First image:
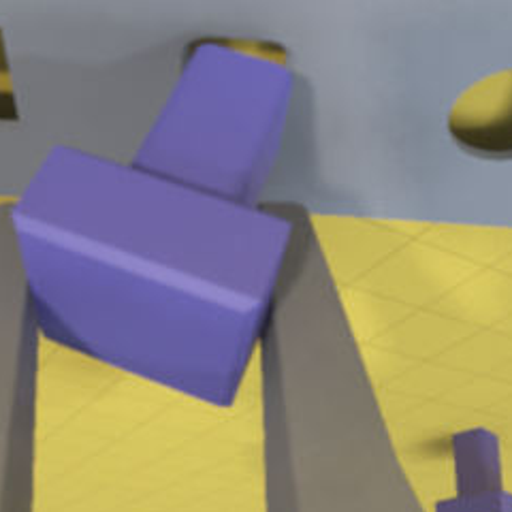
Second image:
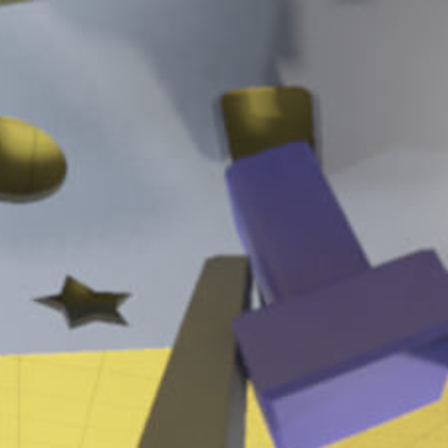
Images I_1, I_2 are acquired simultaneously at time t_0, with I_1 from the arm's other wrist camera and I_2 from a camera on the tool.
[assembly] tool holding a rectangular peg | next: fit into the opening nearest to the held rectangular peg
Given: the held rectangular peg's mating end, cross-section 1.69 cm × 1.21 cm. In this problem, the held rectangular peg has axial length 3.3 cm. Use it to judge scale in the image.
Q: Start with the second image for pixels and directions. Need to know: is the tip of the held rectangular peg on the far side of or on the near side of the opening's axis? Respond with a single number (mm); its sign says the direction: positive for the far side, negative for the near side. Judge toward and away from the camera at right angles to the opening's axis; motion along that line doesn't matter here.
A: 4.2
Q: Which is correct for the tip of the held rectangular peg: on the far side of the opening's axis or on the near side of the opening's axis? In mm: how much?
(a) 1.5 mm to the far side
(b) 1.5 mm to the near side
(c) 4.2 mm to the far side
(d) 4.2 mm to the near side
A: c
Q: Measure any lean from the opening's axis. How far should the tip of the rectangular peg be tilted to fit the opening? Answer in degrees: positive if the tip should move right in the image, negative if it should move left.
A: +19.0°
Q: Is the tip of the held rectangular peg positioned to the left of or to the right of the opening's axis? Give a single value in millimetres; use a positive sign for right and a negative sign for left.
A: 0.2
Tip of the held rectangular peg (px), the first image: [238, 105]
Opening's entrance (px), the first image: [234, 92]
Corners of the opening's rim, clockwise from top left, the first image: [190, 41], [289, 48], [272, 137], [185, 131]
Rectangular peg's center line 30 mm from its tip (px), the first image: [142, 301]
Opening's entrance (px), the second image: [269, 137]
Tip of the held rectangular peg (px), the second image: [271, 191]
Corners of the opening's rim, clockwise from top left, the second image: [216, 95], [311, 89], [316, 175], [233, 180]
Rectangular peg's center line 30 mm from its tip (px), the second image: [357, 377]
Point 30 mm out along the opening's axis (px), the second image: [271, 327]
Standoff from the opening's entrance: 6.2 mm
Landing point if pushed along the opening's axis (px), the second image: [271, 158]
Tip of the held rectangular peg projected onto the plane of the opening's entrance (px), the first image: [238, 69]
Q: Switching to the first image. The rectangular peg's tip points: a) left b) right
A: b
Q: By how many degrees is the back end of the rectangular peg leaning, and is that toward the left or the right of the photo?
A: 18.6°, toward the left.
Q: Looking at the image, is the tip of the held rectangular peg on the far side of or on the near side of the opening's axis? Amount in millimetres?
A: Near side, 4.2 mm
